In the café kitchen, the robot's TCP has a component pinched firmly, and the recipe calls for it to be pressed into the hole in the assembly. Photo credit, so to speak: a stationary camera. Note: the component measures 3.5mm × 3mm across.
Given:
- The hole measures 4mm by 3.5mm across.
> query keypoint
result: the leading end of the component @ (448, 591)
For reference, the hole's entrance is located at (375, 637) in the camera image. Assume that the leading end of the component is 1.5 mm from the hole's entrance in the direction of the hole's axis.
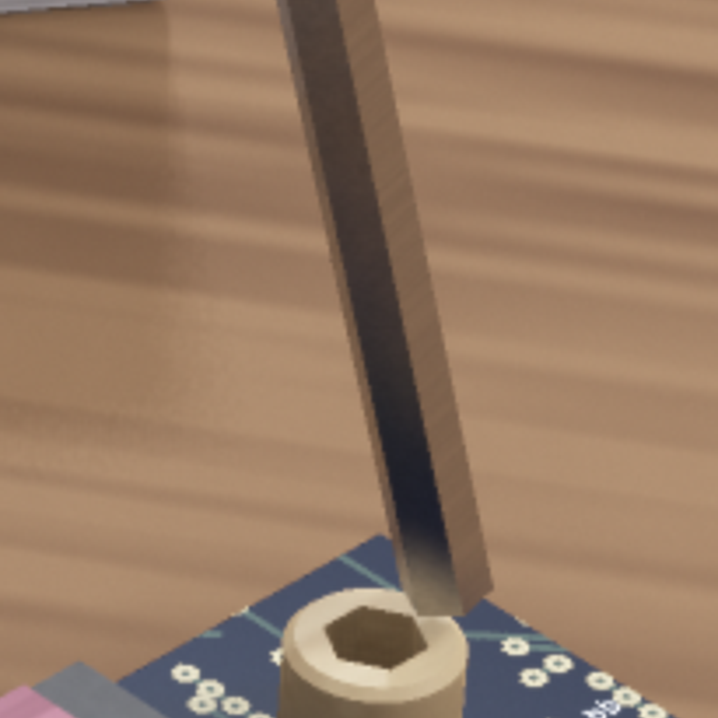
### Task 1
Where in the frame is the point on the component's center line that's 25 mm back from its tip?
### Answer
(343, 87)
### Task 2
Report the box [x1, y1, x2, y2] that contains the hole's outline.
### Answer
[324, 606, 426, 668]
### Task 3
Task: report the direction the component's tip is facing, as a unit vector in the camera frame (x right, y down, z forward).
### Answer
[0.24, 0.71, 0.66]
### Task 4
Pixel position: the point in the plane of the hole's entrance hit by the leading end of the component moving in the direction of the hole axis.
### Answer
(445, 623)
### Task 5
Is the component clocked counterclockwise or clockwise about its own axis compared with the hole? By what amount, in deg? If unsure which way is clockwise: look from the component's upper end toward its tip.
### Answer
counterclockwise, 4°
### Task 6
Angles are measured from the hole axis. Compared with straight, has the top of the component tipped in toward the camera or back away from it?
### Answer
It has tipped 8 degrees in toward the camera.
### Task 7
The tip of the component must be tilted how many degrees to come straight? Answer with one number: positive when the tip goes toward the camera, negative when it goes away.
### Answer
+8°
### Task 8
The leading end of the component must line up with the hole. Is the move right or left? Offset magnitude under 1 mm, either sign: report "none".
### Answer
left
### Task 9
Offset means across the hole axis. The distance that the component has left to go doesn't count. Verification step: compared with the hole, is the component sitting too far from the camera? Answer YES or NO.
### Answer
YES
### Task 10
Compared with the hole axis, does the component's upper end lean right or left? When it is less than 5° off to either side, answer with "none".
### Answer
left
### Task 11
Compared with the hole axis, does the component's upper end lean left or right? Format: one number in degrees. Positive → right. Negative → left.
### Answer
-12
